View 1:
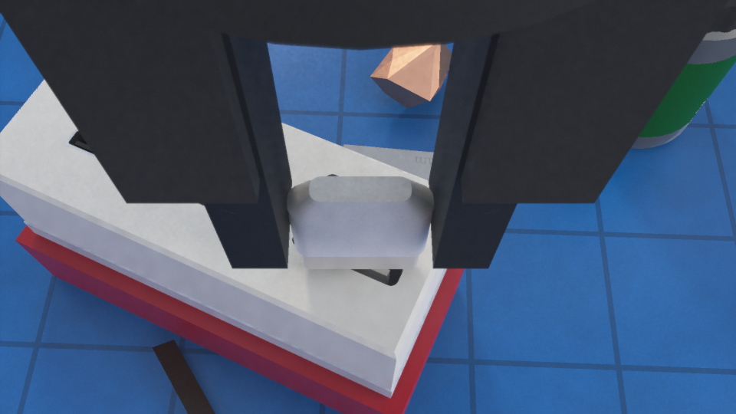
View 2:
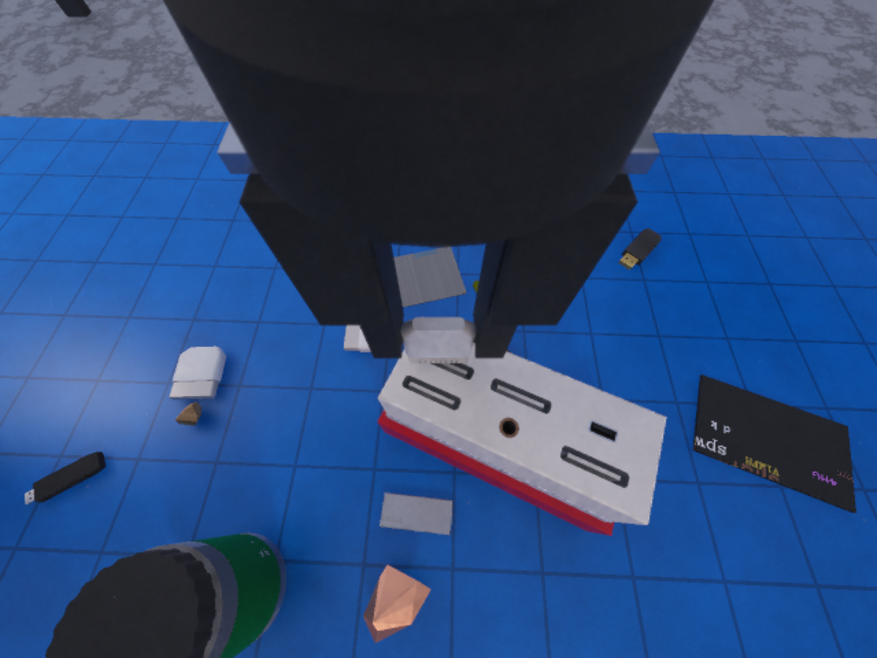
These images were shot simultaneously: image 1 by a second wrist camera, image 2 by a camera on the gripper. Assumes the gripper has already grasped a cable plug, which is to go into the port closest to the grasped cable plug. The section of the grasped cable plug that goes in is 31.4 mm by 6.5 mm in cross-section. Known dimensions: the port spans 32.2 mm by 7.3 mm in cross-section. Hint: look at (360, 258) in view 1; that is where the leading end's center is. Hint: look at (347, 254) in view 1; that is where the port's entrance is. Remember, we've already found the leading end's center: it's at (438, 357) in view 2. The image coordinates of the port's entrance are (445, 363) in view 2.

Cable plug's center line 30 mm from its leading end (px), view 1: (360, 209)
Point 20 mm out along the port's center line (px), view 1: (345, 223)
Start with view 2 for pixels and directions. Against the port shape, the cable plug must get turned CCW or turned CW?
CW
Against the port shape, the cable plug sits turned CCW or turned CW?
CCW
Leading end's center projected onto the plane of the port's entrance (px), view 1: (360, 261)
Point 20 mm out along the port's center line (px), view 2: (446, 348)
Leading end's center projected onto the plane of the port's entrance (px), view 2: (438, 359)
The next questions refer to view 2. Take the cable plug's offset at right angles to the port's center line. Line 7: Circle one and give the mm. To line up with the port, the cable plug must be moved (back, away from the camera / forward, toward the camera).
Forward, toward the camera, 2.1 mm
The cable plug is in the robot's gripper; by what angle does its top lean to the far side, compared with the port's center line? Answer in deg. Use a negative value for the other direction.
0
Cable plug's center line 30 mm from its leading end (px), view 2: (438, 333)
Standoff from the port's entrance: 2.2 mm
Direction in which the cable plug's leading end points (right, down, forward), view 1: [0.00, 0.45, 0.89]
